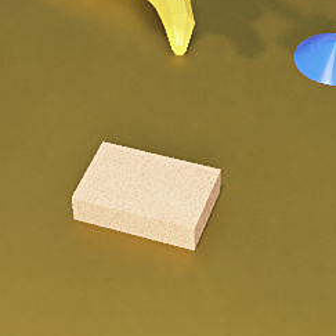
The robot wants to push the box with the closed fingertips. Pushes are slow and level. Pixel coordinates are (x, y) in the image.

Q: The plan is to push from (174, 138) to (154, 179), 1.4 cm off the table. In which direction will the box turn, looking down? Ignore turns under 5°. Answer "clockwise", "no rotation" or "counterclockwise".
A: no rotation
